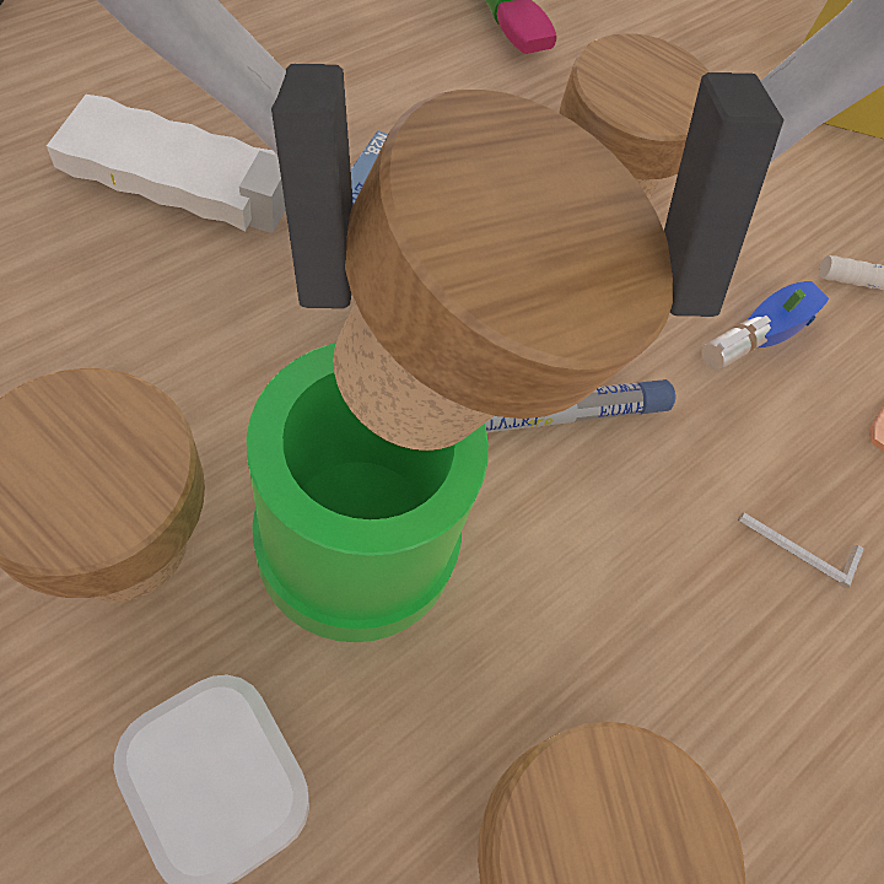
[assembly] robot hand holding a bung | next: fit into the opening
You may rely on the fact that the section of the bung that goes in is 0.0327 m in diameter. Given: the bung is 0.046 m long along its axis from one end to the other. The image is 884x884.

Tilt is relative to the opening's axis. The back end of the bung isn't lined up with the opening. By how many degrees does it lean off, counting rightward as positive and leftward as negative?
+16°

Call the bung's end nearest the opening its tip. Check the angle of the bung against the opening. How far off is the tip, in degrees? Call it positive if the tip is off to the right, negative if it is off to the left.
-16°

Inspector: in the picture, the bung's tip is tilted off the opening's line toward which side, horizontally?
Left

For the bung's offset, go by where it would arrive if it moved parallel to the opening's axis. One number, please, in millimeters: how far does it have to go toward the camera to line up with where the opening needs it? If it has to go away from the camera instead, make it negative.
+6.8 mm

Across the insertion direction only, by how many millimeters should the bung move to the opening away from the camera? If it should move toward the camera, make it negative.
-6.8 mm

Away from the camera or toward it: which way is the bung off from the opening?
away

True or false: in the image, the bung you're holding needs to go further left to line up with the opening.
True

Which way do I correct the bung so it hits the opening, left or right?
left

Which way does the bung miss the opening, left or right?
right
